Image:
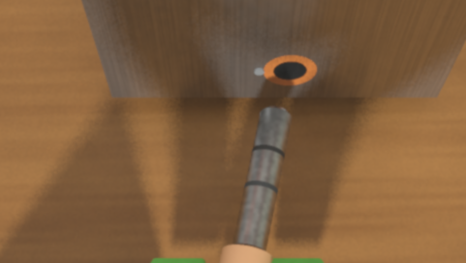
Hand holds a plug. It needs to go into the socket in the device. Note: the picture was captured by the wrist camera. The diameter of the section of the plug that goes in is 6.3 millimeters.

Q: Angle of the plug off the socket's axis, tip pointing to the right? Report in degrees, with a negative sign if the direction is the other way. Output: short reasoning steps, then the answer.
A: Tip at (276, 112)
30 mm back along its center line: (247, 254)
If it were straight, that would be at (279, 258)
The difference has a component of 31.6 px to the left
At about 5.47 px/mm, that's 31.6 / 5.47 = 5.8 mm
Its rear end leans asin(5.8 / 30) = 11° that way, so its tip points to the right
Final answer: 11
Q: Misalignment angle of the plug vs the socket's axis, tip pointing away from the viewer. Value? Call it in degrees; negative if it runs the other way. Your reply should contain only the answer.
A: 1
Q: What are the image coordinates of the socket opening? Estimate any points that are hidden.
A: (290, 70)
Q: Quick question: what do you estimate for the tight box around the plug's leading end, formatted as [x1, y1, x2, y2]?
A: [265, 105, 287, 118]
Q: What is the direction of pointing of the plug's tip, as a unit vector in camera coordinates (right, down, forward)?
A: [0.19, -0.93, 0.30]
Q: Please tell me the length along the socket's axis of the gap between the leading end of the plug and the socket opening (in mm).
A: 9.3
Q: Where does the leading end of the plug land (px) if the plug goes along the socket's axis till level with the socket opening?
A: (275, 70)
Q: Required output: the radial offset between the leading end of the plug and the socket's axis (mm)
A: 2.8
